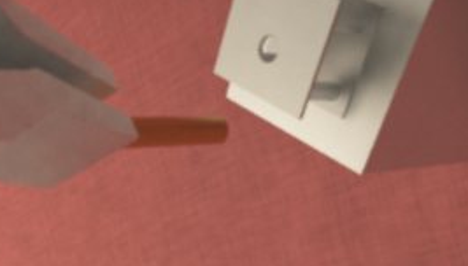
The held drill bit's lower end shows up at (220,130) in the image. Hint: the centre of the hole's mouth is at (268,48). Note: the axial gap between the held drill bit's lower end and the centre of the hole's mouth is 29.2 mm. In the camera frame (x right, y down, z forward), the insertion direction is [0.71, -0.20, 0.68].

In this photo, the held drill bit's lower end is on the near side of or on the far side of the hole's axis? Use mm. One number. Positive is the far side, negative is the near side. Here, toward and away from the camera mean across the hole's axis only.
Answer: -12.3

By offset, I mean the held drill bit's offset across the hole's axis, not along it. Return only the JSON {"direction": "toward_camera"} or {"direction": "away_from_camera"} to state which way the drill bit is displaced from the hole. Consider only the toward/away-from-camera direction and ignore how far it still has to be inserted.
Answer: {"direction": "toward_camera"}

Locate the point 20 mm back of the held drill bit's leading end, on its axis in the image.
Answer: (152,132)

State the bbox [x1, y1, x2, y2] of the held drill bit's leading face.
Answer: [212, 118, 228, 141]

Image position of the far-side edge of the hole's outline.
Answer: (258,49)

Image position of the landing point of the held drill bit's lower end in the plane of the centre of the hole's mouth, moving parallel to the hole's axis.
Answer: (301,127)

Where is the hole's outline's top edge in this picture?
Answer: (268,35)

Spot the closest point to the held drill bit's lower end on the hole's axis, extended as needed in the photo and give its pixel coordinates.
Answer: (184,41)
